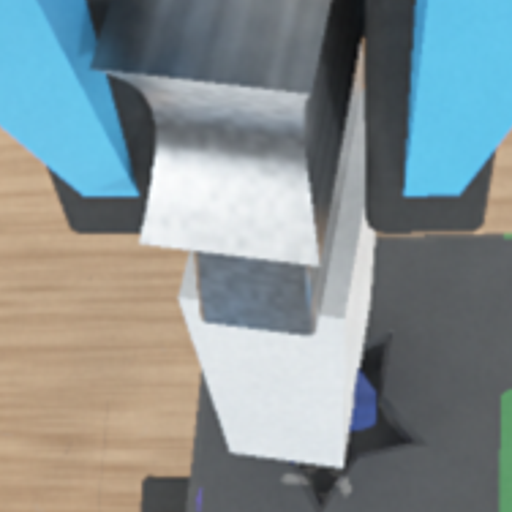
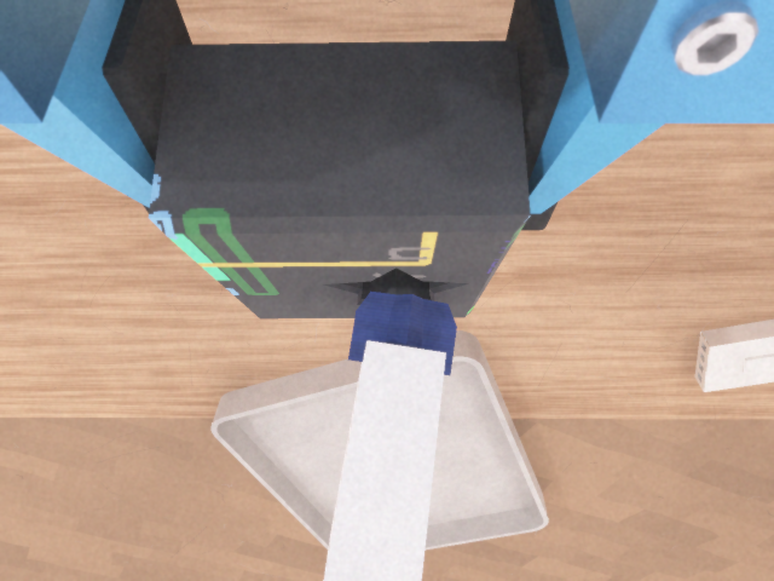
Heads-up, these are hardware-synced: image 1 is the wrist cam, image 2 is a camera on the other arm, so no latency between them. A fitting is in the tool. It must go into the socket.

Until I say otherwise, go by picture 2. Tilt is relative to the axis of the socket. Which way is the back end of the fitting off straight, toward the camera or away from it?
Away from the camera, by 7°.
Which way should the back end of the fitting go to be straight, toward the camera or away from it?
Toward the camera, by 7°.
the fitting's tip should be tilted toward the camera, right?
no
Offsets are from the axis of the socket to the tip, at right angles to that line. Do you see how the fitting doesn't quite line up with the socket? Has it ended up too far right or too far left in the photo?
It's ended up too far right.
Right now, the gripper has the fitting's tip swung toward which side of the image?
Right
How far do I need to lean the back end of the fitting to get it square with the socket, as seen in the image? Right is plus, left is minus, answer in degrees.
9°
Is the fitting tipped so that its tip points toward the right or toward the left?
Its tip points toward the right.
